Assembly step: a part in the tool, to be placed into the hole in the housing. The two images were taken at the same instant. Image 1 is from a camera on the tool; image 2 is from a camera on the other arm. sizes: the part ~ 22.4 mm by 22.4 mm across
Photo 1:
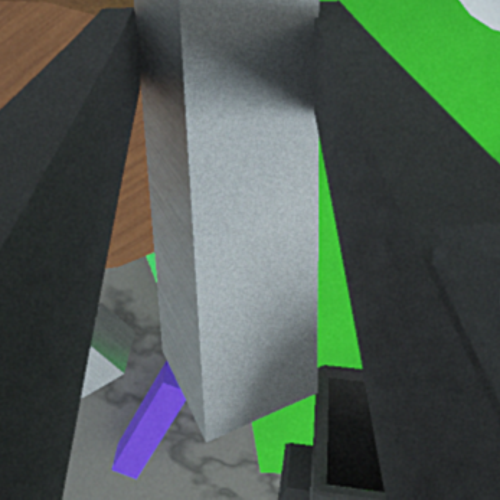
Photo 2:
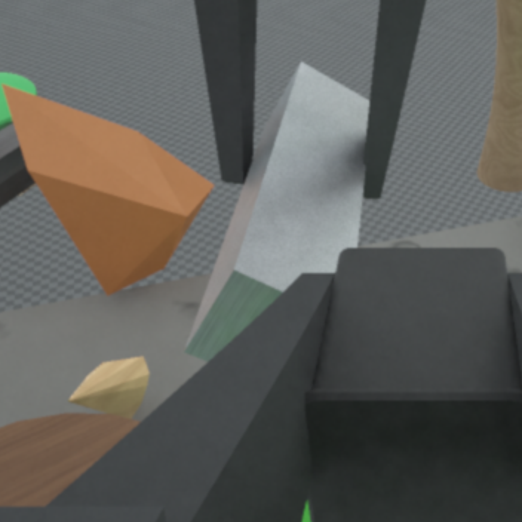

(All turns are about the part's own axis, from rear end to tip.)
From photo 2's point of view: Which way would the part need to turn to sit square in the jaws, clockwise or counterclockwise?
Counterclockwise
